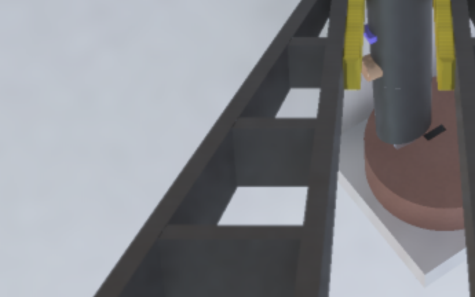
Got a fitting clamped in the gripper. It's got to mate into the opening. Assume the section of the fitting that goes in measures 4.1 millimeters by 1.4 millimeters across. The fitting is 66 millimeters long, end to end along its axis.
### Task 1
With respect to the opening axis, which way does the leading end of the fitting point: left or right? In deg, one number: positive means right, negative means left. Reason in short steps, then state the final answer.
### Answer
Leading end at (404, 143)
30 mm back along its center line: (400, 34)
If it were straight, that would be at (405, 31)
The difference has a component of 4.2 px left
At about 6.51 px/mm, that's 4.2 / 6.51 = 0.6 mm
Its rear end leans asin(0.6 / 30) = 1° that way, so its leading end points right
Answer: 1

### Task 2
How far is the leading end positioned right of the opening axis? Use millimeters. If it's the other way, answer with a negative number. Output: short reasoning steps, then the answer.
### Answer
Leading end at (404, 143), opening at (434, 132)
Gap along the axis ≈ 5.5 mm
Pushed straight in, it lands at (404, 160)
Its miss has a component of 29.8 px left
Scale that way ≈ 5.59 px/mm
Offset = 29.8 / 5.59 = 5.3 mm
Answer: -5.3

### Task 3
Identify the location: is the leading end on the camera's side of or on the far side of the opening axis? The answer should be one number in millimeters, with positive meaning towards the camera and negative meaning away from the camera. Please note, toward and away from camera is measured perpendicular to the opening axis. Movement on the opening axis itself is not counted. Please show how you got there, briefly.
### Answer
Leading end at (404, 143), opening at (434, 132)
Gap along the axis ≈ 5.5 mm
Pushed straight in, it lands at (404, 160)
Its miss has a component of 29.1 px towards the camera
Scale that way ≈ 4.64 px/mm
Offset = 29.1 / 4.64 = 6.3 mm
Answer: 6.3

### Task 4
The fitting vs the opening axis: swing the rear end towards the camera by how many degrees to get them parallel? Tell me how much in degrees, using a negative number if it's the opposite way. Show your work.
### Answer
Leading end at (404, 143)
30 mm back along its center line: (400, 34)
If it were straight, that would be at (405, 31)
The difference has a component of 2.4 px towards the camera
At about 4.98 px/mm, that's 2.4 / 4.98 = 0.5 mm
Its rear end leans asin(0.5 / 30) = 1° that way, so its leading end points away from the camera
Answer: -1

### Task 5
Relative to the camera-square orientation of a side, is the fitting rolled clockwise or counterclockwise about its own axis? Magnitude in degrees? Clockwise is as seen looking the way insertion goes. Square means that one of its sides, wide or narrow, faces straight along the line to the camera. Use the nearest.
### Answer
counterclockwise, 26°

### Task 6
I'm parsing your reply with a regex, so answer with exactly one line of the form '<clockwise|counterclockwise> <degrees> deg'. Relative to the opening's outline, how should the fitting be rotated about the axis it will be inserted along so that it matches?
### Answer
counterclockwise 9 deg

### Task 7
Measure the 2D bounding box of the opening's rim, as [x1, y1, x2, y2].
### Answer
[422, 124, 446, 141]

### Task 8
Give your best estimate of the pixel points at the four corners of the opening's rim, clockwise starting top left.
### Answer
(422, 135), (441, 124), (446, 129), (427, 141)

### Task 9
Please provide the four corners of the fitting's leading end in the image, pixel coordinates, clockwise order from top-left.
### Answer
(394, 144), (411, 137), (414, 141), (397, 149)

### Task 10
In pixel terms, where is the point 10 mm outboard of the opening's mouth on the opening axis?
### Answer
(436, 99)

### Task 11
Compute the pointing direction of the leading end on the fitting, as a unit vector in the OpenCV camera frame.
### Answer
[0.02, 0.65, 0.76]

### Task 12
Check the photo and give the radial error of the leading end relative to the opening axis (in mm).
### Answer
8.2 mm
